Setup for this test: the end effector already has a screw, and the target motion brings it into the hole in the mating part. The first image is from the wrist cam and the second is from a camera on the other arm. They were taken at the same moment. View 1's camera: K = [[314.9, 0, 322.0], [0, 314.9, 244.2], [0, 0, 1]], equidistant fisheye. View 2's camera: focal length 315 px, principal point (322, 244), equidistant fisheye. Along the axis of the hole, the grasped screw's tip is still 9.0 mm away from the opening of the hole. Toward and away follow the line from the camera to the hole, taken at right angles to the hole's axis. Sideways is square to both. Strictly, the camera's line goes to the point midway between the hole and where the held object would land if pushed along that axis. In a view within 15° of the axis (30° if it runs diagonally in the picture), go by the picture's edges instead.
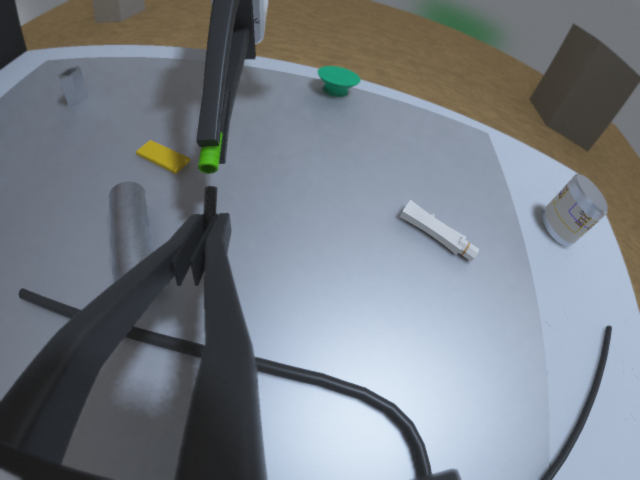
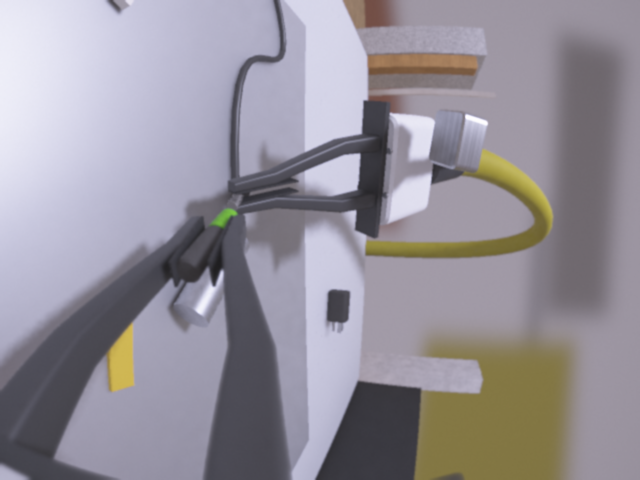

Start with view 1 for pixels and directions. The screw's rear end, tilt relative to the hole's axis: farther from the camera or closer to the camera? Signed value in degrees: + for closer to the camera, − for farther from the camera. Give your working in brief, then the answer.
If it were straight, the screw would be seen about 63° from end-on
It's seen about 68° from end-on
Its rear end leans 68 - 63 = 5° farther from the camera, so its tip points closer to the camera
Answer: -5
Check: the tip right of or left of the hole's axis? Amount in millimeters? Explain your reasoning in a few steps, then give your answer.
Tip at (211, 187), hole at (207, 169)
Gap along the axis ≈ 9.0 mm
Pushed straight in, it lands at (213, 170)
Its miss has a component of 5.2 px right
Scale that way ≈ 2.17 px/mm
Offset = 5.2 / 2.17 = 2.4 mm
Answer: Right, 2.4 mm
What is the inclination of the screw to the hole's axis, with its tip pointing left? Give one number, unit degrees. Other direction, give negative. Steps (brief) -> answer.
Tip at (211, 187)
10 mm back along its center line: (210, 209)
If it were straight, that would be at (209, 208)
The difference has a component of 0.9 px right
At about 2.28 px/mm, that's 0.9 / 2.28 = 0.4 mm
Its rear end leans asin(0.4 / 10) = 2° that way, so its tip points left
Answer: 2
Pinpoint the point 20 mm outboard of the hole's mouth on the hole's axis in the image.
(203, 209)
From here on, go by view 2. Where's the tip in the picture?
(231, 207)
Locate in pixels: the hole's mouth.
(229, 218)
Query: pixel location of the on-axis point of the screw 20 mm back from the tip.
(238, 195)
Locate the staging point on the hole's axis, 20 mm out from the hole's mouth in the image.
(240, 204)
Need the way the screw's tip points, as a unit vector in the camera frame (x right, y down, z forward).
[0.08, 0.44, -0.89]
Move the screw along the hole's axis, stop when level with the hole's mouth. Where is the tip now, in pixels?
(226, 213)
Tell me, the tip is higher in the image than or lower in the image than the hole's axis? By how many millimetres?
Higher, 2.2 mm
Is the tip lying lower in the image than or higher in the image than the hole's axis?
Higher
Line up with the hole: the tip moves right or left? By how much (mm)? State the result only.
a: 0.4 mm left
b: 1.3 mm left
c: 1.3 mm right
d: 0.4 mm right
c
